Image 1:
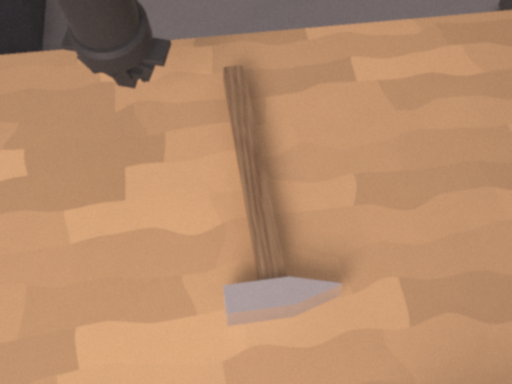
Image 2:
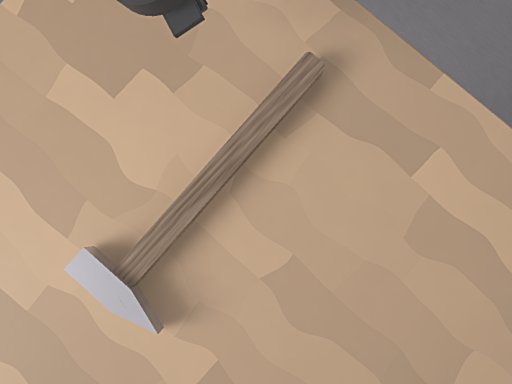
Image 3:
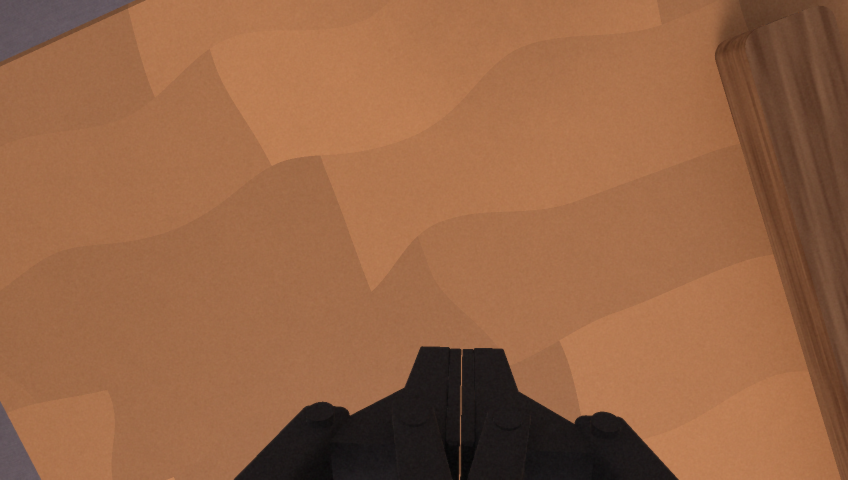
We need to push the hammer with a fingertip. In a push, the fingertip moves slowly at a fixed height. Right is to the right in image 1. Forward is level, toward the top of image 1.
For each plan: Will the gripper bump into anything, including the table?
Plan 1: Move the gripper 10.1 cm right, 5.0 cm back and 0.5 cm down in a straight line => No.
